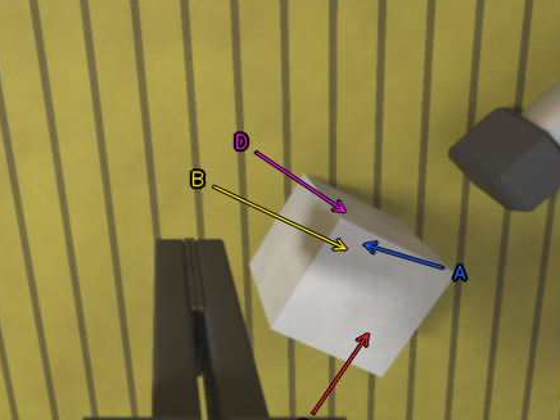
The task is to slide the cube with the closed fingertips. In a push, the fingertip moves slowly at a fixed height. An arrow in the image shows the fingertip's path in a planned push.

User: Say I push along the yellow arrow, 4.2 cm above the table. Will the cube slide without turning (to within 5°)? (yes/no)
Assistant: no
